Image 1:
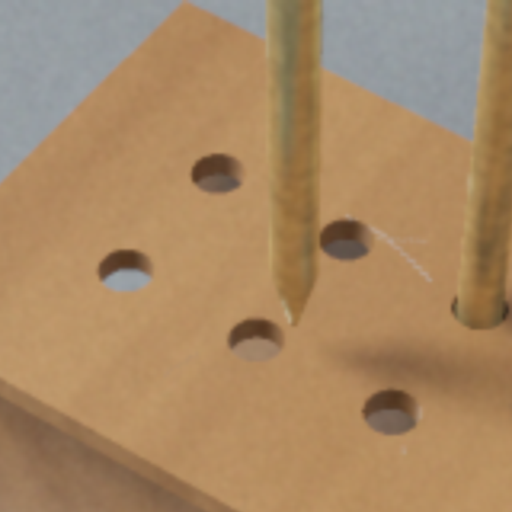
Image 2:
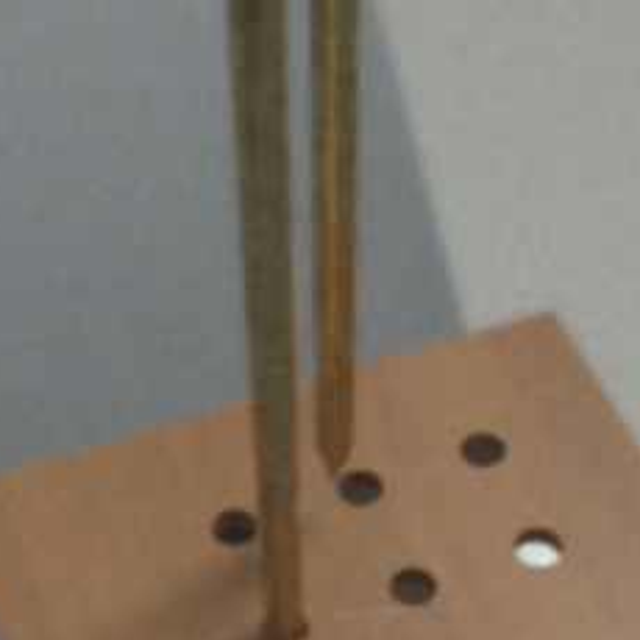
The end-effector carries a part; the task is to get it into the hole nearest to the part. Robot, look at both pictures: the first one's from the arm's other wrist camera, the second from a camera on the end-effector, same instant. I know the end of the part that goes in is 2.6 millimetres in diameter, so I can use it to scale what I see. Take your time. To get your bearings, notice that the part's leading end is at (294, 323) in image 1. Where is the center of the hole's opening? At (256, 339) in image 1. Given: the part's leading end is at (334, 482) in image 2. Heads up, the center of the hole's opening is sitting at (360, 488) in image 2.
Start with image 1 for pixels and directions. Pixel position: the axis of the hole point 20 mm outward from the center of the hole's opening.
(250, 33)

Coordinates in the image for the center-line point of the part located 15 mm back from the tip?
(294, 96)

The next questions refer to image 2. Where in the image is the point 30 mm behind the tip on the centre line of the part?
(335, 47)

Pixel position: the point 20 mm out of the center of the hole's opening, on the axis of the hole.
(364, 233)

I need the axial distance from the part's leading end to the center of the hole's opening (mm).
2 mm

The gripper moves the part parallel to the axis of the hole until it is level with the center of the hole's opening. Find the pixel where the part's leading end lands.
(334, 503)

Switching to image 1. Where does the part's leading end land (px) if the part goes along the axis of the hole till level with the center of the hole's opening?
(294, 349)

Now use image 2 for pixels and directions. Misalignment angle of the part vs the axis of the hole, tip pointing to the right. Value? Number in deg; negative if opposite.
0

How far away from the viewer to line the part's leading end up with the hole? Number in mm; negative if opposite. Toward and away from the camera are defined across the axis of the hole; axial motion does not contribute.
1

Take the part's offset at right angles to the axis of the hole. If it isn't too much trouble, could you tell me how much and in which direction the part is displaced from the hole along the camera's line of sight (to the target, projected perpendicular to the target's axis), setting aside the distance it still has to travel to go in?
1 mm toward the camera

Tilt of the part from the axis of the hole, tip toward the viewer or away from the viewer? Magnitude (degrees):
0 degrees

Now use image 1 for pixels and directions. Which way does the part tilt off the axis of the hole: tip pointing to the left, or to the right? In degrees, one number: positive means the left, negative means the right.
0
